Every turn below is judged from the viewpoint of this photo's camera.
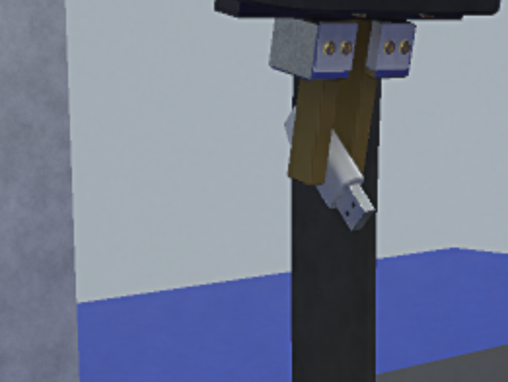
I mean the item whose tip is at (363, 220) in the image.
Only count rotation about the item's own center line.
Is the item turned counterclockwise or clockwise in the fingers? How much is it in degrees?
10° counterclockwise
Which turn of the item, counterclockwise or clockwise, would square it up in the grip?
clockwise
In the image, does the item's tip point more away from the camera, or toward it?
toward
